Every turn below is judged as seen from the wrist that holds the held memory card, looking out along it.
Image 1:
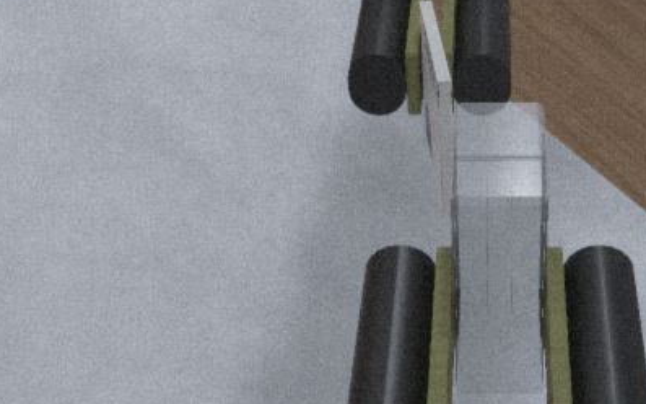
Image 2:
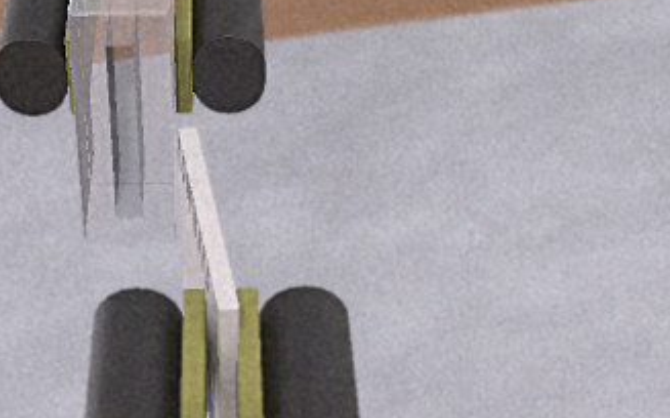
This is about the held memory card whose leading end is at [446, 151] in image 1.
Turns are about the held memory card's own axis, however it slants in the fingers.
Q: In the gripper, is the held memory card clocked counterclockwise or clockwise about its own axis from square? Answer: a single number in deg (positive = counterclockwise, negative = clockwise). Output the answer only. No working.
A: -0.2
